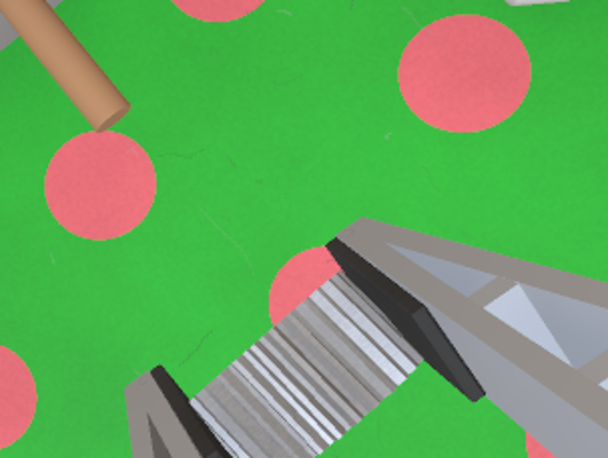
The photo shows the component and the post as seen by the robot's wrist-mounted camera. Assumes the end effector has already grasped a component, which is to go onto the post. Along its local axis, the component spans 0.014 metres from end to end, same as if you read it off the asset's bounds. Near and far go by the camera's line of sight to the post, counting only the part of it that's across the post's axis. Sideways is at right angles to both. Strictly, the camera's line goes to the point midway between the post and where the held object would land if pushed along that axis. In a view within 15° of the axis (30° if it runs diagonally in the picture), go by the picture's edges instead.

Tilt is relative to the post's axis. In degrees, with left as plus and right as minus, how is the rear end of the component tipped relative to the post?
-6°
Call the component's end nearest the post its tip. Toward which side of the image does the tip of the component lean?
Left
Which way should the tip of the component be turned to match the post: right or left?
Right
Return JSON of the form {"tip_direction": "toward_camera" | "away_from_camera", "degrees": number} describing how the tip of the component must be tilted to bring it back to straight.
{"tip_direction": "toward_camera", "degrees": 2}
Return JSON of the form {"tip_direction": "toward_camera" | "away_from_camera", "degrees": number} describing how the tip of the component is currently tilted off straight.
{"tip_direction": "away_from_camera", "degrees": 2}
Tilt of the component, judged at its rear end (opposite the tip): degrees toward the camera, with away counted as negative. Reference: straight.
2°
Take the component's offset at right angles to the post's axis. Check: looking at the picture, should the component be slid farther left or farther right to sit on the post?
Farther right
